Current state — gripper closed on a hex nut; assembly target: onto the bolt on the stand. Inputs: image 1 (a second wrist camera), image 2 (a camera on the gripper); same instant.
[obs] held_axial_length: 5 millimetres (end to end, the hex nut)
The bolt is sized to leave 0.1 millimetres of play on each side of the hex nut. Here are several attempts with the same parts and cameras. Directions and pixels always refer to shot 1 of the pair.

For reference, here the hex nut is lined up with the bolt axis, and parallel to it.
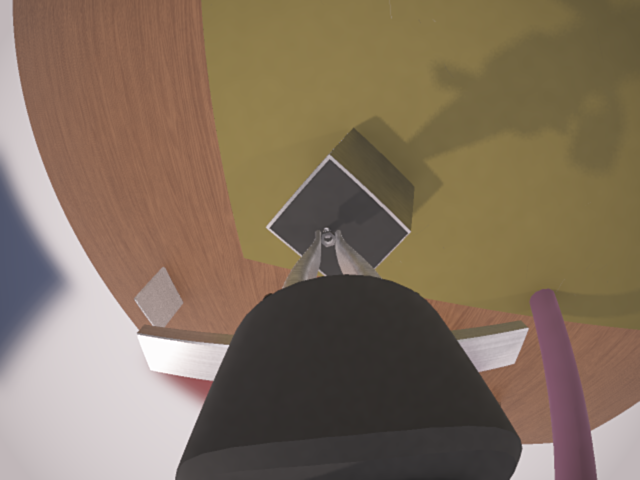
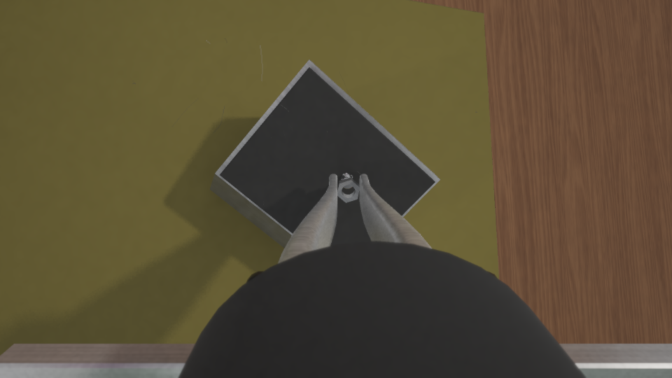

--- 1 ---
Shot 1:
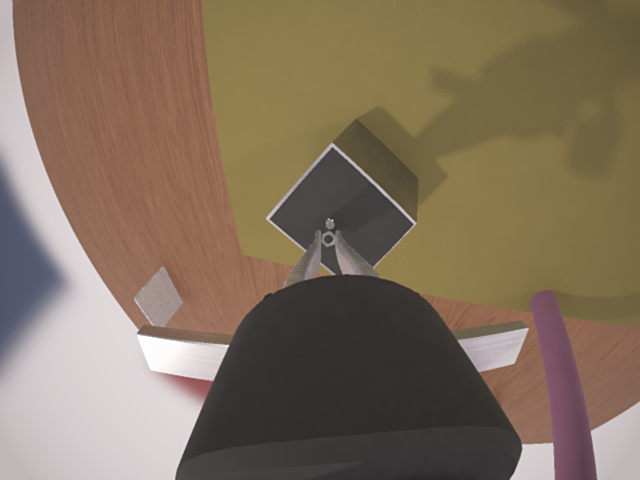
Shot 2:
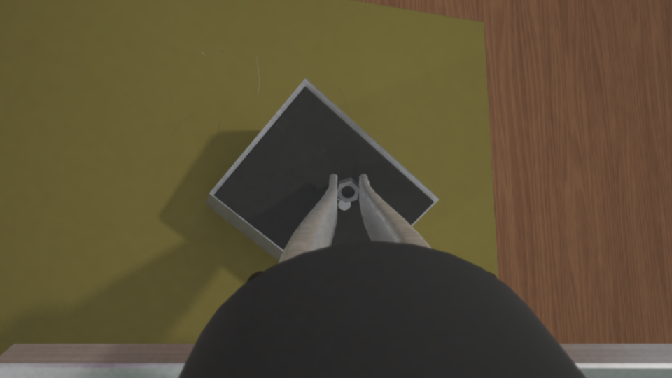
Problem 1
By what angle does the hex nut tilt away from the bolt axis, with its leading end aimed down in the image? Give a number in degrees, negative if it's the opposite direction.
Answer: +5

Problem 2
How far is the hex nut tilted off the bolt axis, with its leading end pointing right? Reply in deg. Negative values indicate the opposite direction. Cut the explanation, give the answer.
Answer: -4

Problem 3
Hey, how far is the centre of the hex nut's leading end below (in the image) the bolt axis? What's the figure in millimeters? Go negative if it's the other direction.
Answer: +8.7

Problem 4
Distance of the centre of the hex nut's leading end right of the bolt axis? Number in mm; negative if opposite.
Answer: -1.8
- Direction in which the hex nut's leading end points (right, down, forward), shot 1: [-0.06, -0.19, 0.98]

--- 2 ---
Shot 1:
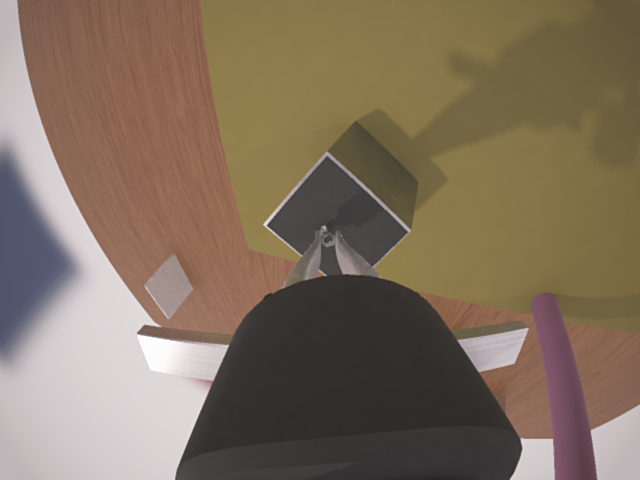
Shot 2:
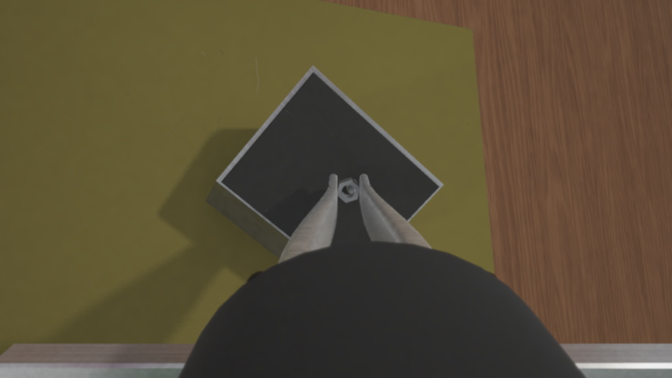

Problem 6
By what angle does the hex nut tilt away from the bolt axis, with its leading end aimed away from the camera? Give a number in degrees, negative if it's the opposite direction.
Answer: +3

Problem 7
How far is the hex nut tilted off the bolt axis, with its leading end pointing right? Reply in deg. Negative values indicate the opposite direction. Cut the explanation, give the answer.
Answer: -2

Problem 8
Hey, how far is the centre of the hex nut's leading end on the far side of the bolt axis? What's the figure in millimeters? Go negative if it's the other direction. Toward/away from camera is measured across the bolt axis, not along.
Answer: +1.2

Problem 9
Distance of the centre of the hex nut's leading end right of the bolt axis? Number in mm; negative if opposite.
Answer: +2.8
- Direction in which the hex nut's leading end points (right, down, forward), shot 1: [0.00, -0.28, 0.96]

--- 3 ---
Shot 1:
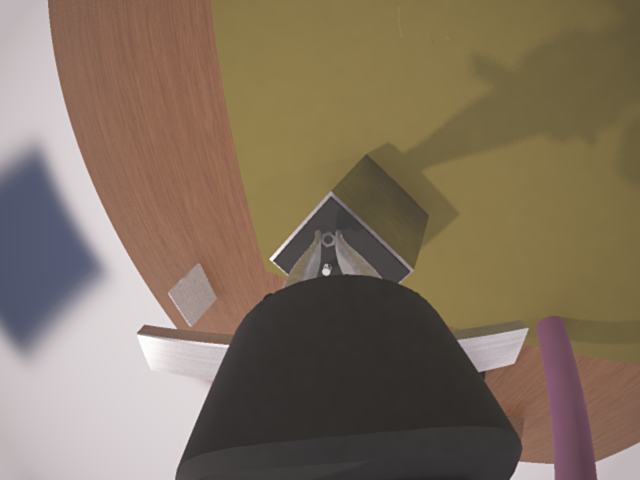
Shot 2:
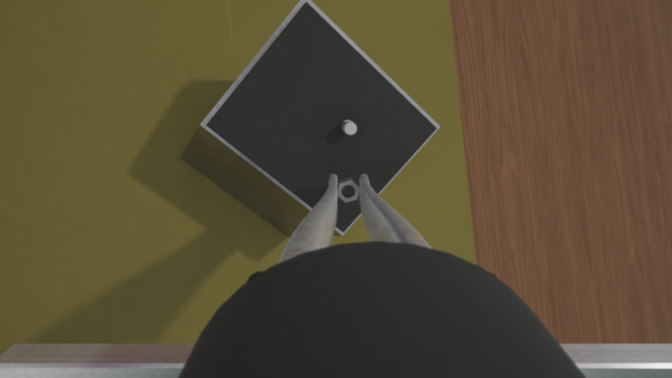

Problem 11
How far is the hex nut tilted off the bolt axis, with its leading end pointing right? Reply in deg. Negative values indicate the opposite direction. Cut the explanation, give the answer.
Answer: -8

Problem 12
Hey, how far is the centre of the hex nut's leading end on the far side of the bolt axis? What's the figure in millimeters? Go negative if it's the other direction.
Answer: -26.4
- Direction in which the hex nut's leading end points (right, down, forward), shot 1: [0.00, -0.28, 0.96]

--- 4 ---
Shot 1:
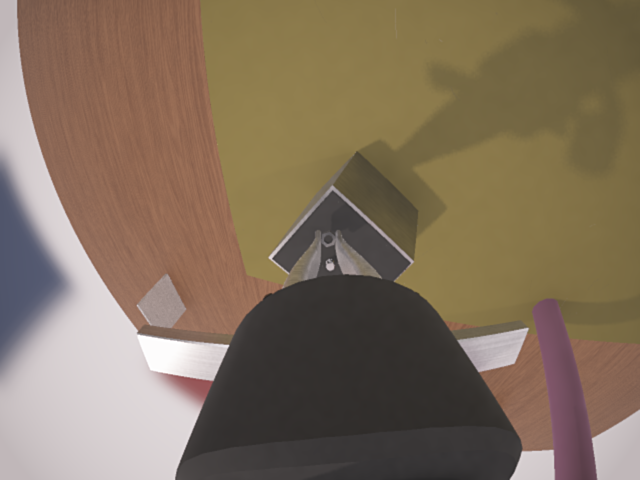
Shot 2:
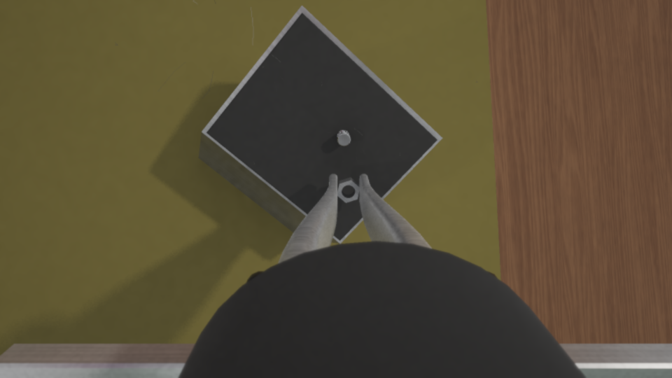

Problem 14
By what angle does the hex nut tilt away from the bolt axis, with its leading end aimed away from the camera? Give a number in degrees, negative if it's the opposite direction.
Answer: 0

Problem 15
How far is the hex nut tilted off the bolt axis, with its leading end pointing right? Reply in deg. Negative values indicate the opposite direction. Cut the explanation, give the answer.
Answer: 0

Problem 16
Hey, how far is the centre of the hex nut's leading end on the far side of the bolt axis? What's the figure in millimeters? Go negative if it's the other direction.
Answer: -22.6

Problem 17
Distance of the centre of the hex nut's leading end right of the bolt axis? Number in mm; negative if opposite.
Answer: -0.3
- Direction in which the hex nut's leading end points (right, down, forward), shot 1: [0.01, -0.26, 0.96]

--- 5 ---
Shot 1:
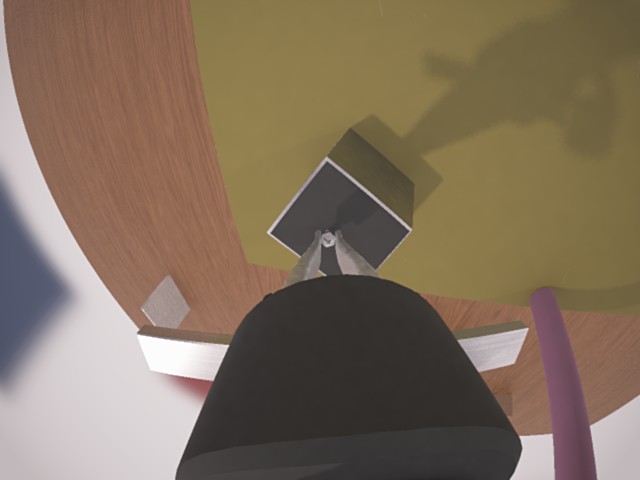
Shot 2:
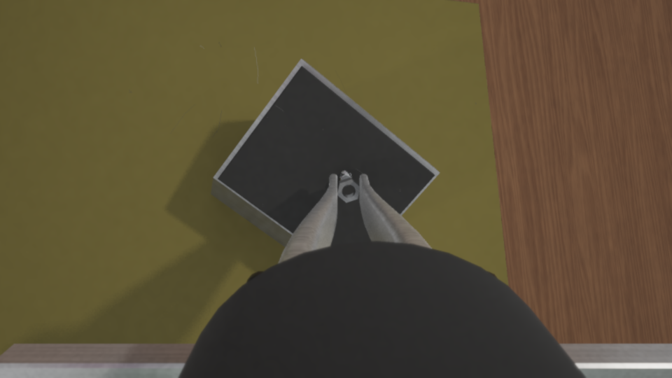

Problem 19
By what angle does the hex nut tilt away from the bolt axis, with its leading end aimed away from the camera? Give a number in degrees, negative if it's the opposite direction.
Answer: -2

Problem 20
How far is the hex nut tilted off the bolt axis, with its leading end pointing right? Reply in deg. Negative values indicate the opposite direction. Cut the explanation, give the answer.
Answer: +3

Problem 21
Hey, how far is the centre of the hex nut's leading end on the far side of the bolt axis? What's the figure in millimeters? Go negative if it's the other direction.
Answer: -1.7

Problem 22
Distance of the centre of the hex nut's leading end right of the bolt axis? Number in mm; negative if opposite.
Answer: -0.5
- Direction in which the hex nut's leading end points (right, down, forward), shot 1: [0.05, -0.32, 0.95]
